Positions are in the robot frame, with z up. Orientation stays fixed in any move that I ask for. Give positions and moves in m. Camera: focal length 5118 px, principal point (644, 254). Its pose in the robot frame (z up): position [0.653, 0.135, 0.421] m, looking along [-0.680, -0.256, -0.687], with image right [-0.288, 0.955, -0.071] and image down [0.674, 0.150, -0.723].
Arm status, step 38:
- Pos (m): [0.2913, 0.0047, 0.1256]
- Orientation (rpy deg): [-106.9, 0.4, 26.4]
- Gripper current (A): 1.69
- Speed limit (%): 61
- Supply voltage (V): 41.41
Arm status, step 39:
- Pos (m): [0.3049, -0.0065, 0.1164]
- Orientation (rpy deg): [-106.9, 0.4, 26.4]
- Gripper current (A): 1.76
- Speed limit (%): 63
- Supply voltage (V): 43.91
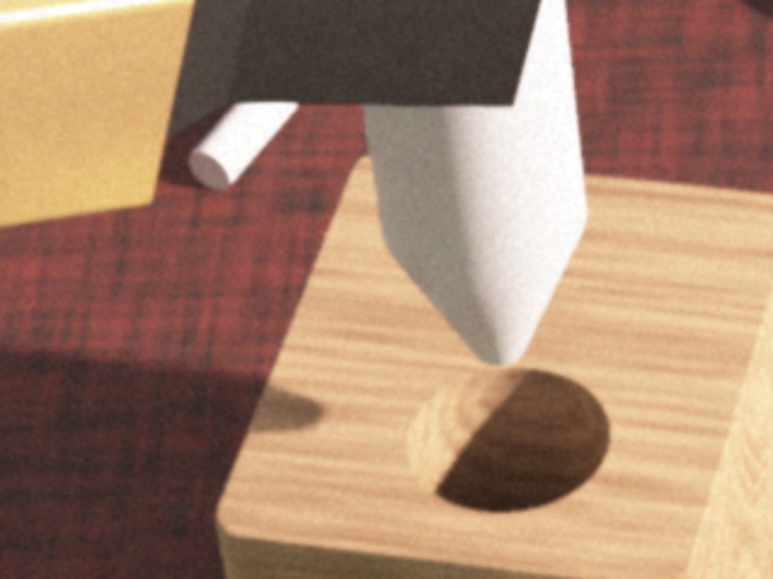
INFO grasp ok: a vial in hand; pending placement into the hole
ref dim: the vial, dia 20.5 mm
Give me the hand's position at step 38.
[0.2913, 0.0047, 0.1256]
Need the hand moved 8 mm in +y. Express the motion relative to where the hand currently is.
[0.0000, 0.0080, 0.0000]
